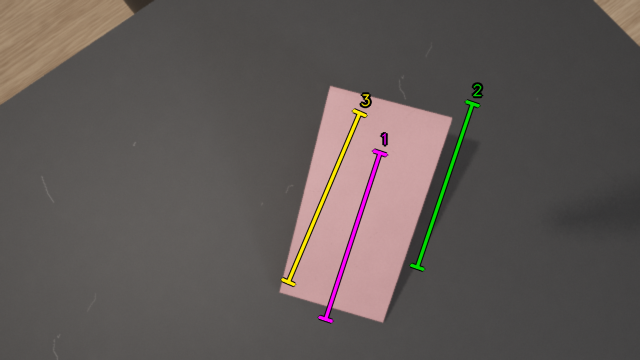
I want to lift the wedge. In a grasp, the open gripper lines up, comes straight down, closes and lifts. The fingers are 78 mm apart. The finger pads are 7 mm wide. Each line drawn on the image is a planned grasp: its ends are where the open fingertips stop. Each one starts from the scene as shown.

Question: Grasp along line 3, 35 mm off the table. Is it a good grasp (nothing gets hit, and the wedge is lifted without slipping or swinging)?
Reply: No.

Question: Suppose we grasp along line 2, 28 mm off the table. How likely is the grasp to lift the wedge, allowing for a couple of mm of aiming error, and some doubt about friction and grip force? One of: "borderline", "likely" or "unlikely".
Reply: unlikely
